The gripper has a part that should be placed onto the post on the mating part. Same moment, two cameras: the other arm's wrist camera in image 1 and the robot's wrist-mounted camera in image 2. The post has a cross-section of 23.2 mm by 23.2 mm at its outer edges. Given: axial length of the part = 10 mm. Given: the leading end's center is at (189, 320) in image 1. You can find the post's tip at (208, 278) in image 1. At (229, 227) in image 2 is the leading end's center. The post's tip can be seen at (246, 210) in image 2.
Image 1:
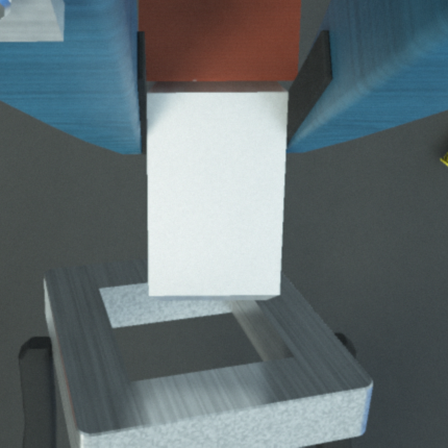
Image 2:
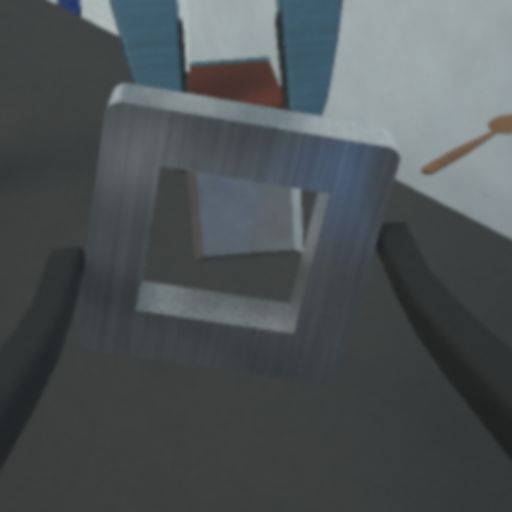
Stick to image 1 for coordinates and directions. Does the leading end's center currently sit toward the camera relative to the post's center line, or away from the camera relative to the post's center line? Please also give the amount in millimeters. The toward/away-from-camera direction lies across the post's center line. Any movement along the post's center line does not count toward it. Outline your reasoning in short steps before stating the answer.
Image 1: leading end at (189, 320), post at (208, 278)
Image 2: leading end at (229, 227), post at (246, 210)
Let g be the gap along the axis, d the offset away from image 1's camera, and s the offset to the right in image 1
s ≈ -3.7 mm
In image 1 it looks 8.2 mm out along the axis: 0.91 g - 0.41 d - 0.01 s = 8.2
In image 2 it looks 2.9 mm out along the axis: 0.35 g + 0.94 d - 0.02 s = 2.9
Solving: g = 8.8 mm, d = -0.3 mm
=> toward, 0.3 mm
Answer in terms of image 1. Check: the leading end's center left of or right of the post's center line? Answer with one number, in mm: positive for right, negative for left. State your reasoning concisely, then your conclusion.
Leading end at (189, 320), post at (208, 278)
Gap along the axis ≈ 8.9 mm
Pushed straight on, it lands at (189, 278)
Its miss has a component of 18.9 px left
Scale that way ≈ 5.15 px/mm
Offset = 18.9 / 5.15 = 3.7 mm
=> -3.7
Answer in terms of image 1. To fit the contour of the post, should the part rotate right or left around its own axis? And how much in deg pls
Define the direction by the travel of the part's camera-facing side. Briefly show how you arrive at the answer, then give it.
Across its leading end, its midline runs from (56, 337) to (310, 304)
Matched to the post, that would run from (57, 317) to (321, 322)
So it's rolled about 14° right
=> left, 14°
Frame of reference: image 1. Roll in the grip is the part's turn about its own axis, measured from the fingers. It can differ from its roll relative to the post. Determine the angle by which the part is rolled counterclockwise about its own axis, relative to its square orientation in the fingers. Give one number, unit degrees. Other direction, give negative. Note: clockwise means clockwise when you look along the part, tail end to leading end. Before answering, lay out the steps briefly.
Across its leading end, its midline runs from (56, 337) to (310, 304)
Square in the fingers, that would run from (57, 318) to (321, 322)
So it's rolled about 14° clockwise
=> -14
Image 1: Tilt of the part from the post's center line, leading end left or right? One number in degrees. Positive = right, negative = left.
2
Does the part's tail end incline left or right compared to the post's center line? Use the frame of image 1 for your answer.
left
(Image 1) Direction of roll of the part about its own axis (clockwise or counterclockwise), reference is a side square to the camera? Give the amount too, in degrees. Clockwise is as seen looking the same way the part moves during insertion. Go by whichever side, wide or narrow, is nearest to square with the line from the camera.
clockwise, 19°
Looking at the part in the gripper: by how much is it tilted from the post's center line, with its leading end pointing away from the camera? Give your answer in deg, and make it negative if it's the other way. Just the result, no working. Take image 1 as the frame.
-6
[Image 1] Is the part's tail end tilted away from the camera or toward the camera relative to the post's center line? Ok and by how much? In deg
away, 6°
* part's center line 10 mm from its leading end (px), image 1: (187, 361)
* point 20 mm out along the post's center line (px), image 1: (207, 369)
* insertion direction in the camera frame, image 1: [-0.01, -0.97, -0.25]
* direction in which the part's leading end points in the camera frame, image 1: [0.02, -0.93, -0.36]
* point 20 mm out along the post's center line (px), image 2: (251, 248)
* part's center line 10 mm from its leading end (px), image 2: (229, 252)
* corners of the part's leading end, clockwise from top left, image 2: (114, 80), (392, 127), (329, 353), (82, 316)
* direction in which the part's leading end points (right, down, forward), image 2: [0.00, -0.39, 0.92]
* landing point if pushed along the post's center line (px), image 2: (228, 211)
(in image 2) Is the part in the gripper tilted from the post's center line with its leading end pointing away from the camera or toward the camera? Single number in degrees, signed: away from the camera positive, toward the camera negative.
-7
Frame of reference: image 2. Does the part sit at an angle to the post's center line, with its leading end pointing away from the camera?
no
